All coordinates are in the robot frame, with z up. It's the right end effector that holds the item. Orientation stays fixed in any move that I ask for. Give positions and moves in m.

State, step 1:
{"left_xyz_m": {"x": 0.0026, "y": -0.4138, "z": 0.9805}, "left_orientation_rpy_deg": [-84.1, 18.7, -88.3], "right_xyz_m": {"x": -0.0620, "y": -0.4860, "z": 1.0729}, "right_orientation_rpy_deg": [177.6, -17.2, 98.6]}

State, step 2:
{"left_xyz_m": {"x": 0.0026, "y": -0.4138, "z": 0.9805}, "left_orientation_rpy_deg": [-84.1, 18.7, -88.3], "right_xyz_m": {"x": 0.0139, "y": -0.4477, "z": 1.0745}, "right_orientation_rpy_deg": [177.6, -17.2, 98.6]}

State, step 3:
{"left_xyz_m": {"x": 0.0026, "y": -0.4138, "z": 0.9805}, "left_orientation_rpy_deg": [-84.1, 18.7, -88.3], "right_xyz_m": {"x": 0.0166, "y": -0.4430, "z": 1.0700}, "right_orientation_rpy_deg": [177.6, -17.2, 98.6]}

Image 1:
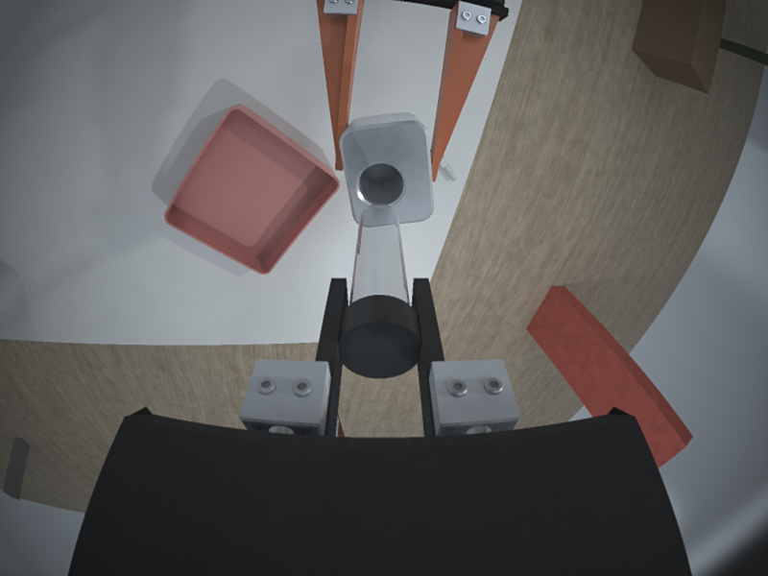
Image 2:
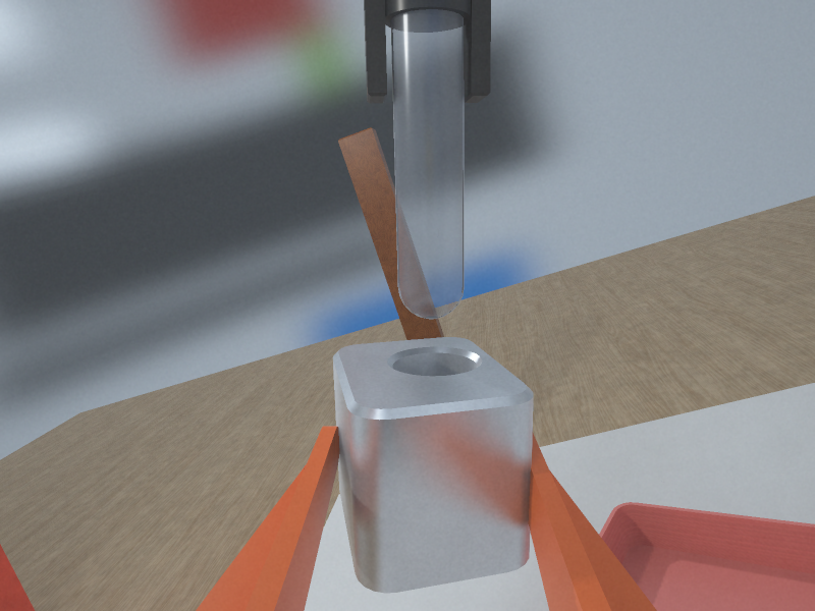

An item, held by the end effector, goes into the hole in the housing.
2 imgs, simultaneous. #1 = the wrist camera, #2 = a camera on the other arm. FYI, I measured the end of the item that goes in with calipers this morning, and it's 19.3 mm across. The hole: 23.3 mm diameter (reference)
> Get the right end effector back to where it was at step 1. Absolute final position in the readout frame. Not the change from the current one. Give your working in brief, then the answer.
Now at {"x": 0.0166, "y": -0.4430, "z": 1.0700}
Move by {"x": -0.0786, "y": -0.0430, "z": 0.0029}
x: 0.0166 - 0.0786 = -0.0620
y: -0.4430 - 0.0430 = -0.4860
z: 1.0700 + 0.0029 = 1.0729
So: {"x": -0.0620, "y": -0.4860, "z": 1.0729}
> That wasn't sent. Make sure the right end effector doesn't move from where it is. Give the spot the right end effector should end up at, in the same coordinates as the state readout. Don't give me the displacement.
{"x": 0.0166, "y": -0.4430, "z": 1.0700}
